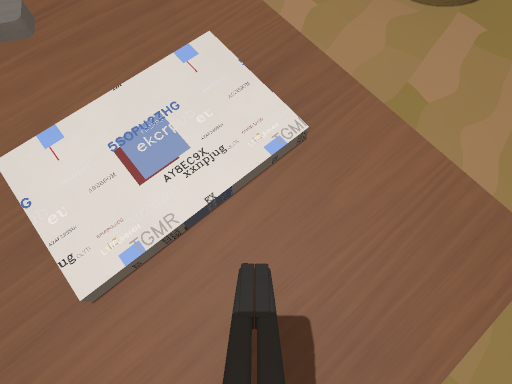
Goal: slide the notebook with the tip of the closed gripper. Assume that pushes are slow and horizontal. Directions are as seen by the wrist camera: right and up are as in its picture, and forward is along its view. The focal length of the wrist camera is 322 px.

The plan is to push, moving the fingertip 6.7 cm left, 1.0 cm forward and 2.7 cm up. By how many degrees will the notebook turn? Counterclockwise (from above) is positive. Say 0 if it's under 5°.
-24

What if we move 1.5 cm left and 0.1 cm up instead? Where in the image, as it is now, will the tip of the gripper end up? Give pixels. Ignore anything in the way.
[220, 267]

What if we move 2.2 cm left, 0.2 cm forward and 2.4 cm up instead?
[204, 214]

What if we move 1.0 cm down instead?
[254, 293]
